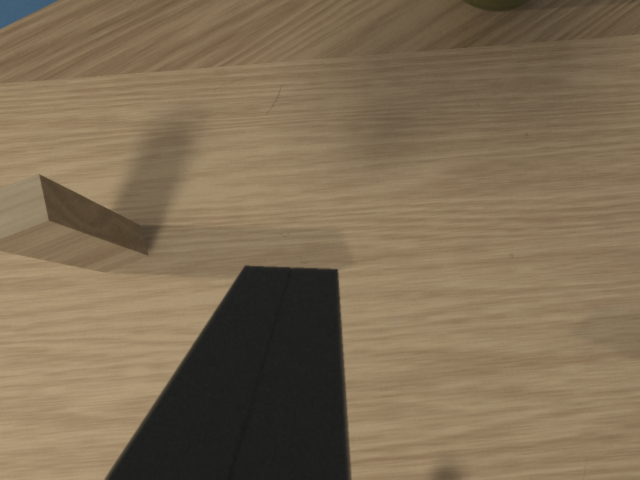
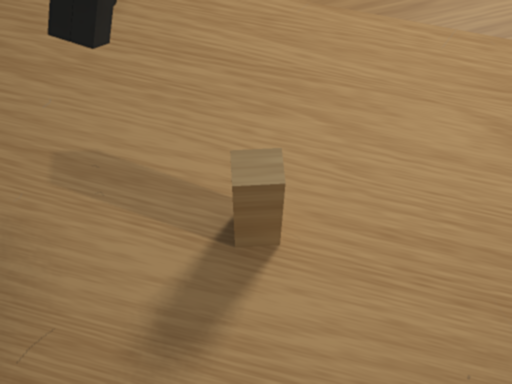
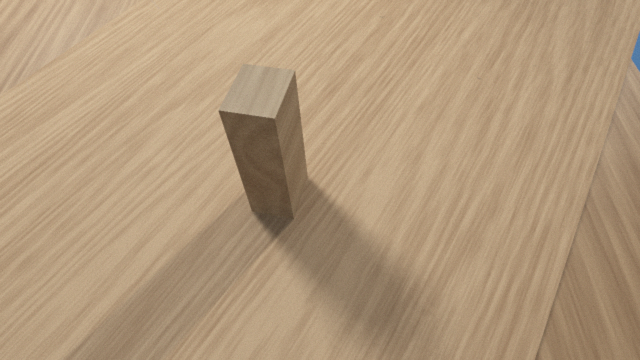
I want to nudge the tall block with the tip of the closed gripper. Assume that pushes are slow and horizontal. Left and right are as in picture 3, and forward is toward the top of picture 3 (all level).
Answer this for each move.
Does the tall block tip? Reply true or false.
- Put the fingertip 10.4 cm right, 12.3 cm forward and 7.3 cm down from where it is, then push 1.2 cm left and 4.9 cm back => false
